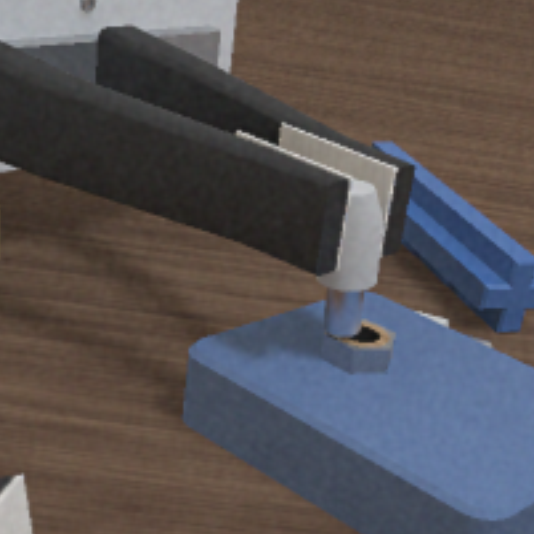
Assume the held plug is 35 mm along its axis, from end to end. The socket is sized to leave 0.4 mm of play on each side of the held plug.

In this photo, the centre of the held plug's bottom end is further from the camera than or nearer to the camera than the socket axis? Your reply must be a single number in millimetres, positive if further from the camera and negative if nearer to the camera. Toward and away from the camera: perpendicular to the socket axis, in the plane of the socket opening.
-2.0

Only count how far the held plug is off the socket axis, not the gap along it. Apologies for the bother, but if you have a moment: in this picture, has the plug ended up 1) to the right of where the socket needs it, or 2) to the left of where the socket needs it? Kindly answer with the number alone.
2

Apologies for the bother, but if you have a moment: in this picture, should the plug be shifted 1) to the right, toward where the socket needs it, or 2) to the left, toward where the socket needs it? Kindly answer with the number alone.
1

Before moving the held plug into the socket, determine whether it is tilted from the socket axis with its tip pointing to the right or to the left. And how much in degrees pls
Right, 4°

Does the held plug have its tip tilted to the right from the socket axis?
Yes

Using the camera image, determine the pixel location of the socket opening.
(360, 333)

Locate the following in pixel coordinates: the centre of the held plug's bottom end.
(341, 332)

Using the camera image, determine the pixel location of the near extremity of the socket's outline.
(359, 342)

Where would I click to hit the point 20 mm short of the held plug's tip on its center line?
(348, 253)

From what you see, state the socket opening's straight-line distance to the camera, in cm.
28.0 cm

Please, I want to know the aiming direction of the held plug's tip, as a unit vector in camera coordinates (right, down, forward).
[-0.06, 0.82, 0.57]

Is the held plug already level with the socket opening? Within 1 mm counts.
Yes

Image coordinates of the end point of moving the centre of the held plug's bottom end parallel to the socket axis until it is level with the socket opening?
(341, 334)
